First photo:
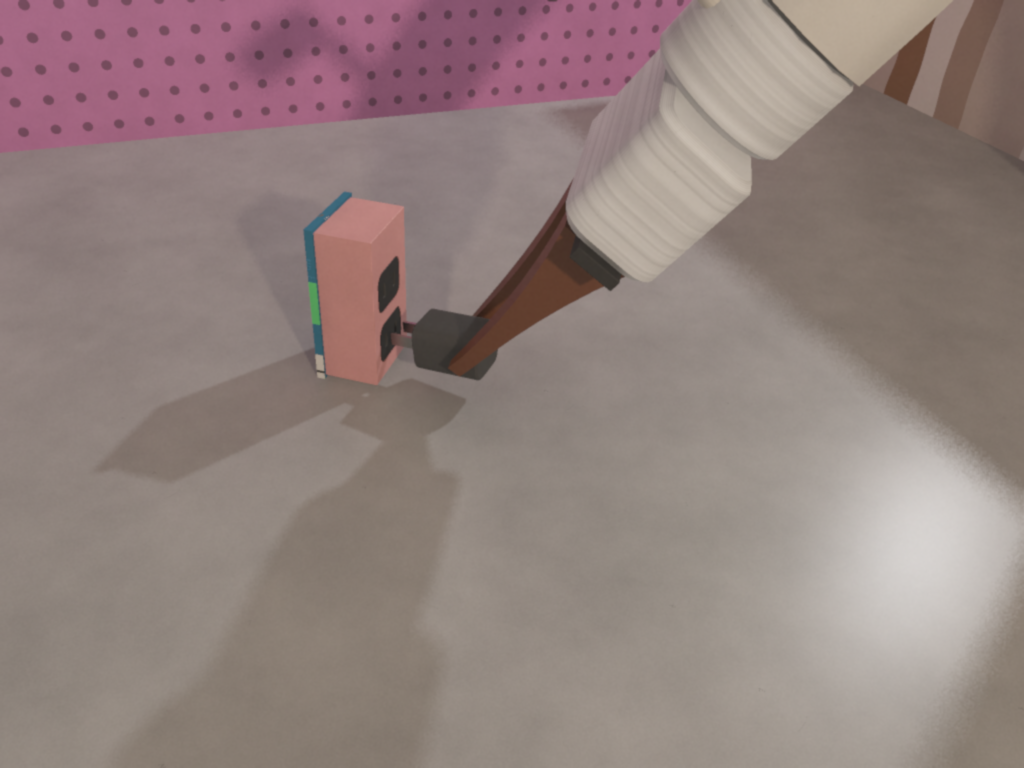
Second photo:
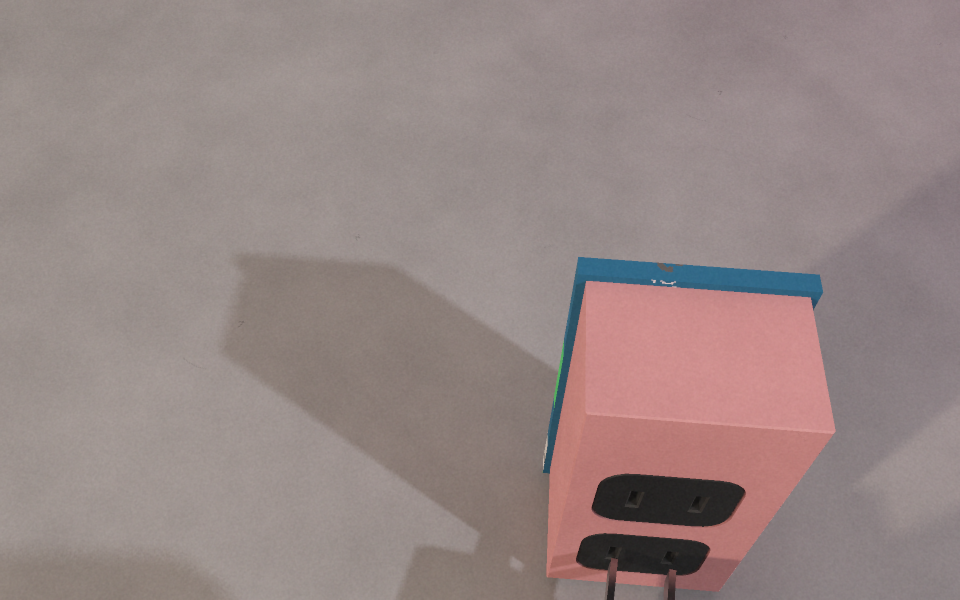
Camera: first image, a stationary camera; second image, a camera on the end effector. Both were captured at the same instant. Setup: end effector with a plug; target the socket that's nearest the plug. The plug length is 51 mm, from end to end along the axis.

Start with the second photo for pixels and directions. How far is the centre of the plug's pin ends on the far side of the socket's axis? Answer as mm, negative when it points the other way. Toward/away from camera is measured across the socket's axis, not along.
-2.2
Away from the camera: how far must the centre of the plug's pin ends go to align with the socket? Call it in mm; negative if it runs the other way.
2.2
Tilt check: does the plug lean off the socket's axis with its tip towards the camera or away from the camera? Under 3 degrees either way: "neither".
Away
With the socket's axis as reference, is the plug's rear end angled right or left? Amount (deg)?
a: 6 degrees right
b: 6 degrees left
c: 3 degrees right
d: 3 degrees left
b
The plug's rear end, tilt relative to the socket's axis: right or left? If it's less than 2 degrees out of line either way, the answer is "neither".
Left
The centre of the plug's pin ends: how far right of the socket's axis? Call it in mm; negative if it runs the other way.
-0.1
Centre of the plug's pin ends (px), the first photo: [397, 332]
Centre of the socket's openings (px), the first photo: [390, 333]
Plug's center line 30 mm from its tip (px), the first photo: [449, 342]
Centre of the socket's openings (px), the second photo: [641, 555]
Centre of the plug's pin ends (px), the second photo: [641, 568]
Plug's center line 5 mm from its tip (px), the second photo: [639, 590]
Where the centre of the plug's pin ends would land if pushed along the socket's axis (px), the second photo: [640, 552]
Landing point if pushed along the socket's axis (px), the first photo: [390, 330]
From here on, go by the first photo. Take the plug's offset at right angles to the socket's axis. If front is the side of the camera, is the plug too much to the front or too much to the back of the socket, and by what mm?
Too much to the front, 1.6 mm.
